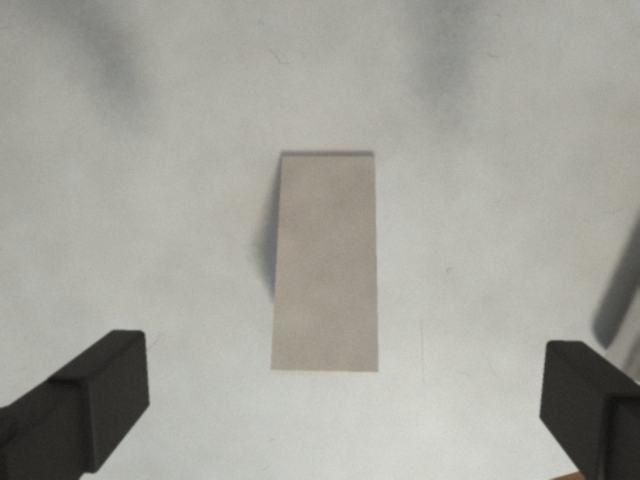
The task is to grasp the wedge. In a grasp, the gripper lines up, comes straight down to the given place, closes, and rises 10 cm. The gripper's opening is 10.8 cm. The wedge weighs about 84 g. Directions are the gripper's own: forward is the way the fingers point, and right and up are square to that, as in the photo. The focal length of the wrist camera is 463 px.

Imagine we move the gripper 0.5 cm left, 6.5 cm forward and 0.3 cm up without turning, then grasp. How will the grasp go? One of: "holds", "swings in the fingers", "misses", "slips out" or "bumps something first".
holds

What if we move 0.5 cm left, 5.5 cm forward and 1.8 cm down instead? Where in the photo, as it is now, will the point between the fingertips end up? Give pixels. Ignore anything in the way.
(329, 353)

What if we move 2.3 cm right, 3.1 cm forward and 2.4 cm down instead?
(407, 401)
